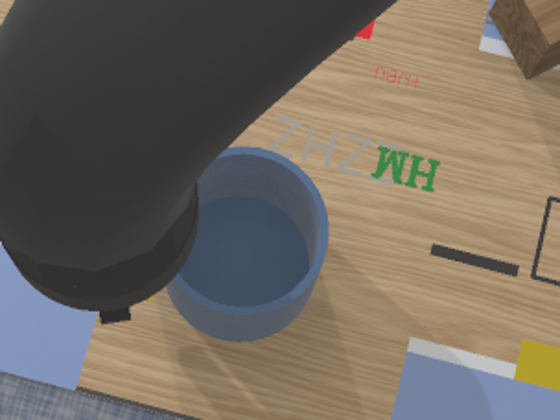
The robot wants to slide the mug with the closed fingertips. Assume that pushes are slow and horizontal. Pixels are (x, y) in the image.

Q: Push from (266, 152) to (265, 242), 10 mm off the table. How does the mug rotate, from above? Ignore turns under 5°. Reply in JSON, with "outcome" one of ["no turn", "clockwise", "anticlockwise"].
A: {"outcome": "clockwise"}
